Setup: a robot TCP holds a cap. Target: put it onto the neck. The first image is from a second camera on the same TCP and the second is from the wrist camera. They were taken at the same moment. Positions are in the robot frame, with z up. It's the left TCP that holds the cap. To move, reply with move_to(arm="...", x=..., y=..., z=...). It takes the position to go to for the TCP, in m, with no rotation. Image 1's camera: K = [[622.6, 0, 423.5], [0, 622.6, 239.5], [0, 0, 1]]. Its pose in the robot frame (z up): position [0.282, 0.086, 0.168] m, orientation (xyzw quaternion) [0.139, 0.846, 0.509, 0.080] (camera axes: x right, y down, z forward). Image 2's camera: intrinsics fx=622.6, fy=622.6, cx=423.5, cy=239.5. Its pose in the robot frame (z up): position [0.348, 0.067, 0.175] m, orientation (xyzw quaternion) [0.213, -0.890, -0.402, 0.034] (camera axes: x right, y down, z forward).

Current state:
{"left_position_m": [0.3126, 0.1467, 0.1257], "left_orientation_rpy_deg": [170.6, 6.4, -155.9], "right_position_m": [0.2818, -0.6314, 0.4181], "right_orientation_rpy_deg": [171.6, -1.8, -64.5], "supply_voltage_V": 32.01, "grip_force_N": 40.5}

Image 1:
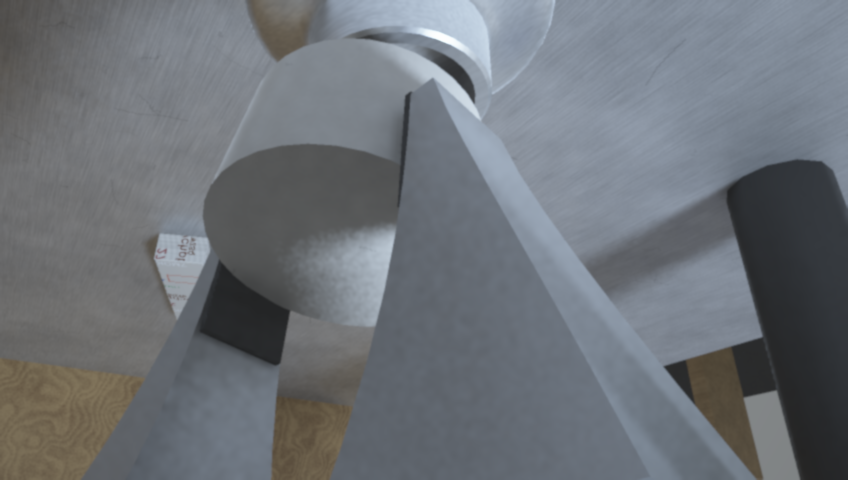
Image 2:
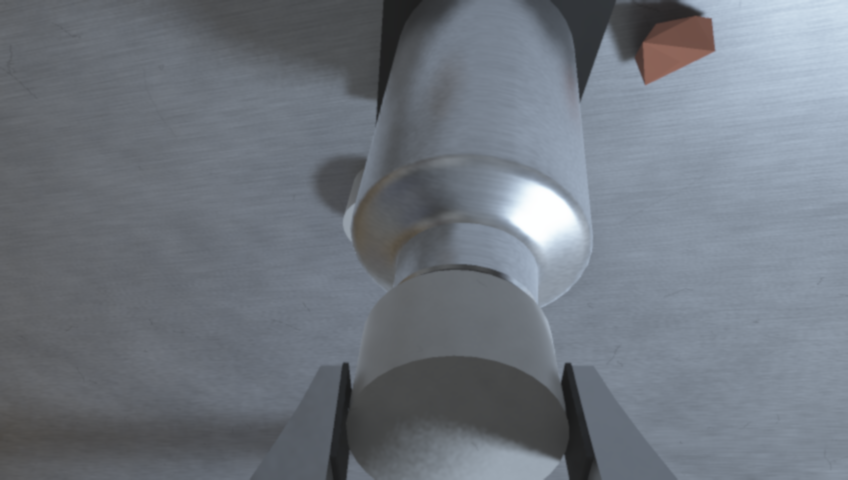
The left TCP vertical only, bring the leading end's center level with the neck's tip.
move_to(arm="left", x=0.3126, y=0.1467, z=0.1153)

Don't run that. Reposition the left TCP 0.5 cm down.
move_to(arm="left", x=0.3126, y=0.1467, z=0.1207)

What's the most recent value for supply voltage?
32.01 V
